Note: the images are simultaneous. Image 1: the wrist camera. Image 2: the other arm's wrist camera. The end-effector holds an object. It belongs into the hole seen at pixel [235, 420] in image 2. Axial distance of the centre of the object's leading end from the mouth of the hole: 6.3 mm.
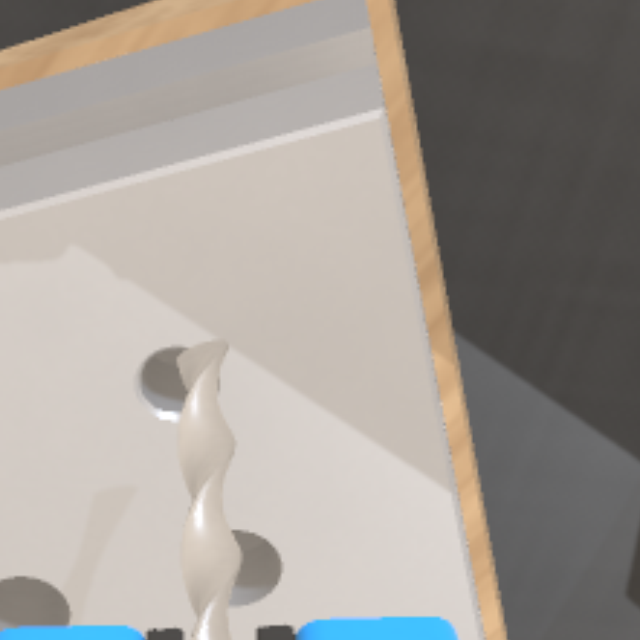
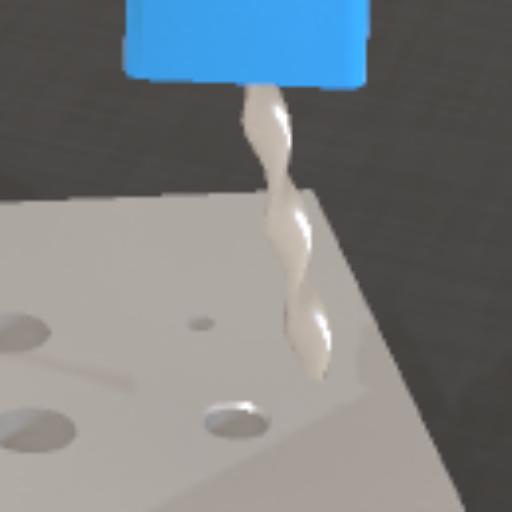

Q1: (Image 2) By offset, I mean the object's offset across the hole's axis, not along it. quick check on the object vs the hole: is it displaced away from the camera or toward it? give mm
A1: toward the camera, 2.0 mm

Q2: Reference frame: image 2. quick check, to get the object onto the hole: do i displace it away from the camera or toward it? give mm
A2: away from the camera, 2.0 mm

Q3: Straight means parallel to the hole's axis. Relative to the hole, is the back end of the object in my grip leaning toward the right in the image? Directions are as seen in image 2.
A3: No

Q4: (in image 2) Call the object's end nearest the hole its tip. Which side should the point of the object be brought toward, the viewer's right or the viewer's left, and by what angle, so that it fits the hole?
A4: The viewer's left, 11.9°

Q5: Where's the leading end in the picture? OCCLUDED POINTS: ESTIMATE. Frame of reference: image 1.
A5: [202, 352]

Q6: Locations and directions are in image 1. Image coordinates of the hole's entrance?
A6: [177, 384]

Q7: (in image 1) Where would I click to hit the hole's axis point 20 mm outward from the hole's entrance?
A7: [175, 558]

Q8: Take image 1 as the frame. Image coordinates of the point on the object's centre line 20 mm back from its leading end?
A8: [212, 588]

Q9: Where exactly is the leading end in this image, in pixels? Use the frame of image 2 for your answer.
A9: [314, 369]

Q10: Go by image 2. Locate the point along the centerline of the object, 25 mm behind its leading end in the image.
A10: [261, 95]

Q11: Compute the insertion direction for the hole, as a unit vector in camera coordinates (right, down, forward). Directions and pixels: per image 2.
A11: [0.00, 0.94, 0.33]

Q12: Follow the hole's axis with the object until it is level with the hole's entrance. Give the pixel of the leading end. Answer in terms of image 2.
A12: [311, 437]

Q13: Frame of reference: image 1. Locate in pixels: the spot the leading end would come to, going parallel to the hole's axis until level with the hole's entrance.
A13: [202, 303]

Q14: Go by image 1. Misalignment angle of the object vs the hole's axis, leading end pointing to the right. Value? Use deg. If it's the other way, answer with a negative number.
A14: -1.4

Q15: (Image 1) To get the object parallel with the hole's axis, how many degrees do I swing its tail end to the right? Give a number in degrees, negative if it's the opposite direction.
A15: -1.4
